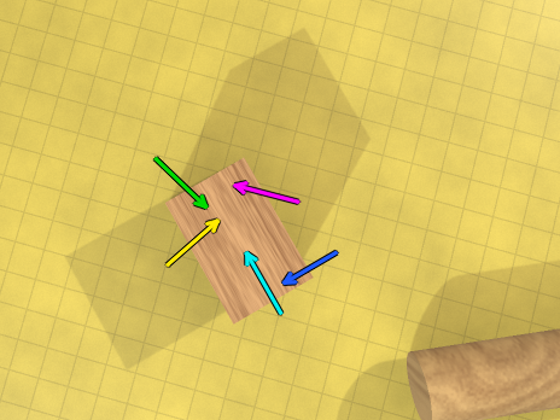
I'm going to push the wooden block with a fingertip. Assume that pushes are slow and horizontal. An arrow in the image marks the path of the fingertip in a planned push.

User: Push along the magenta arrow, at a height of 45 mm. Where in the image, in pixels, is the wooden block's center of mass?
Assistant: (236, 235)

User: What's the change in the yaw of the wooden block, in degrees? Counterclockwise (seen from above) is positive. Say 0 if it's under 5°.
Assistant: 25
